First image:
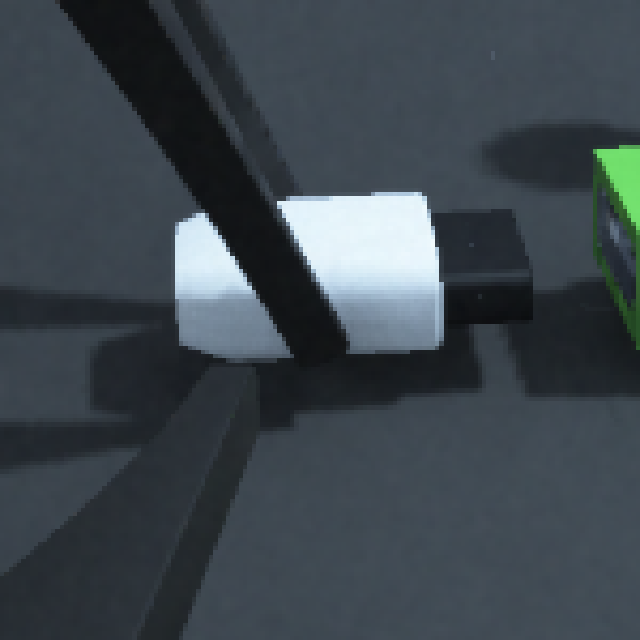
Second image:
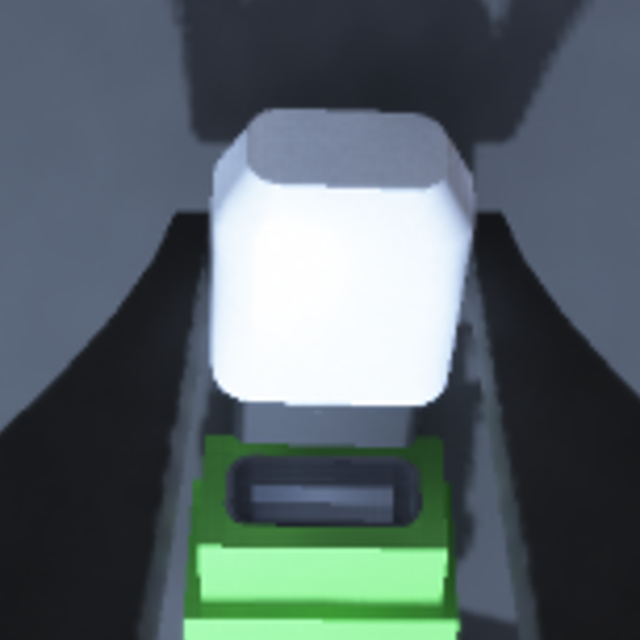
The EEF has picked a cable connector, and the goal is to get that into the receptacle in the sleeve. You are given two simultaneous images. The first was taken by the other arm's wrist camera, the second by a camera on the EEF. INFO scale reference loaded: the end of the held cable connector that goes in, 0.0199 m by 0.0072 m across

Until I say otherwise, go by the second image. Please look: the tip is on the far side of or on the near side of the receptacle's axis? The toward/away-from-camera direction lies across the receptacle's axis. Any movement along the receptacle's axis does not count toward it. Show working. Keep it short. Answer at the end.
The second image: tip at [324, 419], receptacle at [323, 490]
The first image: tip at [522, 263], receptacle at [615, 246]
Let g be the gap along the axis, d the offset away from the second image's camera, and s the offset to the right in the second image
s ≈ -0.1 mm
In the second image it looks 7.6 mm out along the axis: 0.54 g + 0.84 d = 7.6
In the first image it looks 11.7 mm out along the axis: 0.98 g + 0.09 d + 0.18 s = 11.7
Solving: g = 11.8 mm, d = 1.4 mm
=> far side
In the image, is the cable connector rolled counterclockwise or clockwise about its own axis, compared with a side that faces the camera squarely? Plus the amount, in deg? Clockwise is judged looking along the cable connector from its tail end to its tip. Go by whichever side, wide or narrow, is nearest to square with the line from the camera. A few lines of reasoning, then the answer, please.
Across its tip, its midline runs from [232, 416] to [416, 422]
Square to the camera, that would run from [233, 411] to [416, 426]
So it's rolled about 4° counterclockwise
=> counterclockwise, 4°
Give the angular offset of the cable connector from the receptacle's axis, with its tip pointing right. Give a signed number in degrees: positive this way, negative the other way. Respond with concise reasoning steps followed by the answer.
Tip at [324, 419]
30 mm back along its center line: [340, 234]
If it were straight, that would be at [330, 233]
The difference has a component of 9.7 px right
At about 10.59 px/mm, that's 9.7 / 10.59 = 0.9 mm
Its tail end leans asin(0.9 / 30) = 2° that way, so its tip points left
=> -2
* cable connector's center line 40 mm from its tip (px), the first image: [192, 282]
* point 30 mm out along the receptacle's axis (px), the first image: [374, 263]
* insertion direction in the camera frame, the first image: [0.98, -0.08, 0.20]
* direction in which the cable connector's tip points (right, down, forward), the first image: [0.98, -0.06, 0.18]
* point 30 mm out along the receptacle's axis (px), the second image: [329, 323]
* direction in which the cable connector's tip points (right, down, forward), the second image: [-0.06, 0.69, 0.72]
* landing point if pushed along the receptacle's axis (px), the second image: [322, 480]
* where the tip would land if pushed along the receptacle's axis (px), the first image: [615, 256]
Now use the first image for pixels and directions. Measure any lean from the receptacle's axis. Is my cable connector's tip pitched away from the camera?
No.
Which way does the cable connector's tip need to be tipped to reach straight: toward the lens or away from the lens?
Away from the lens, by 2°.
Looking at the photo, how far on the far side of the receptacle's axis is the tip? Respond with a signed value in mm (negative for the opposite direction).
0.6
